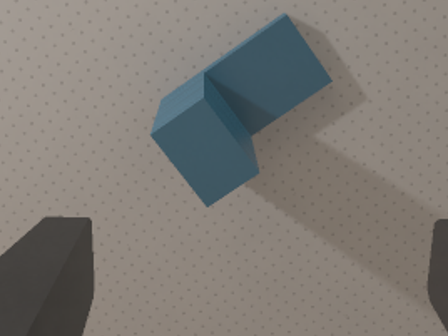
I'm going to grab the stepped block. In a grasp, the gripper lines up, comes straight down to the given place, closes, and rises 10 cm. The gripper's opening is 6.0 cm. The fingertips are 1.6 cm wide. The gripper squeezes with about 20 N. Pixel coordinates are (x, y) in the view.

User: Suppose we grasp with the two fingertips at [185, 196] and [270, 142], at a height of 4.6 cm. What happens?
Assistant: It's held firmly, and lifts cleanly.
